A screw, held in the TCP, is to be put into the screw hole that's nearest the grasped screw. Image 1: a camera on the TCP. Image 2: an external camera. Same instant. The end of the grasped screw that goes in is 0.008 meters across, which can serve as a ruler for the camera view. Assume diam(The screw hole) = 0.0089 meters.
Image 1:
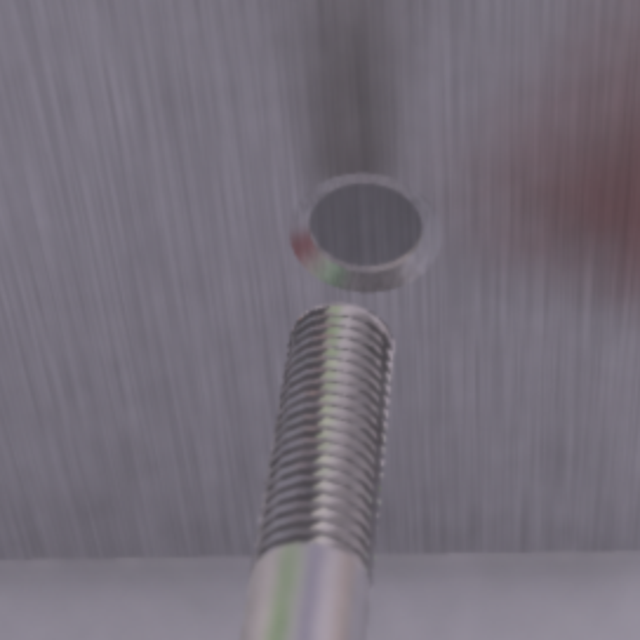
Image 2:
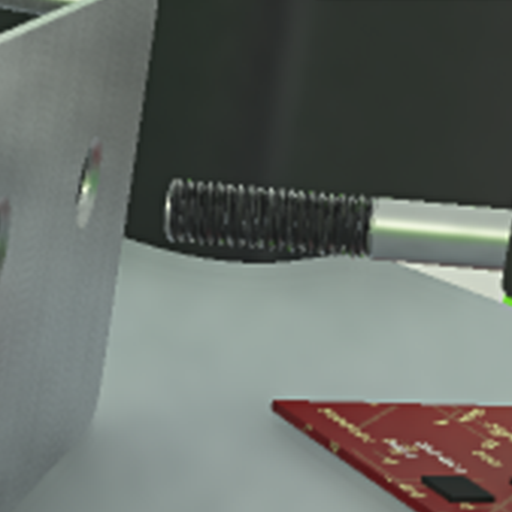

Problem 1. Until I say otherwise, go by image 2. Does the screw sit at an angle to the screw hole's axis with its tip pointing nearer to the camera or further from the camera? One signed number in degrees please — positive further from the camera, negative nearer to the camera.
3
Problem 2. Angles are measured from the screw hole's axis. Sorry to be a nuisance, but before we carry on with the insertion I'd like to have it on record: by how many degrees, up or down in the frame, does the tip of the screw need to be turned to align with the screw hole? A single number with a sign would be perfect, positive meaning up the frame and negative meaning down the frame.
+5°
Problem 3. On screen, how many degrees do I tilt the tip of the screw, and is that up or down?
5°, up
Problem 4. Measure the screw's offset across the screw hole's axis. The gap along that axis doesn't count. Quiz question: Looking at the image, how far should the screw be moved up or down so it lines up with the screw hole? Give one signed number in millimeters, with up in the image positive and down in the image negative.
+2 mm
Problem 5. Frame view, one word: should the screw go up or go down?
up
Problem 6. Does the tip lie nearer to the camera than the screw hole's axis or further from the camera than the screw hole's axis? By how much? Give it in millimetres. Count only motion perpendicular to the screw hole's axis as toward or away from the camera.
nearer, 1 mm
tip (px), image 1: [341, 342]
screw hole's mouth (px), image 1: [365, 234]
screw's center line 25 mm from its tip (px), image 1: [311, 579]
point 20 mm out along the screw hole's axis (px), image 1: [358, 416]
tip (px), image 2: [171, 210]
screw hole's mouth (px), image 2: [89, 182]
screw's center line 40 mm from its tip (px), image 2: [489, 239]
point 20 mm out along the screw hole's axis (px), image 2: [246, 211]
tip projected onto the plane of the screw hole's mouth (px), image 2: [84, 194]
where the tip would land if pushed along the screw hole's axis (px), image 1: [346, 247]
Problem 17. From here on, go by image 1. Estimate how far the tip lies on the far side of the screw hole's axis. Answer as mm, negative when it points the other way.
1
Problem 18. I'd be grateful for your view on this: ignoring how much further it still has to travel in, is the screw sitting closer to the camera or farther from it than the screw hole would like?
farther
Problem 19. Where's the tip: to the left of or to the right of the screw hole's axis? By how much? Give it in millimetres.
left, 1 mm
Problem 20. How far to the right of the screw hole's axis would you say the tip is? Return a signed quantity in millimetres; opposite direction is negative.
-1
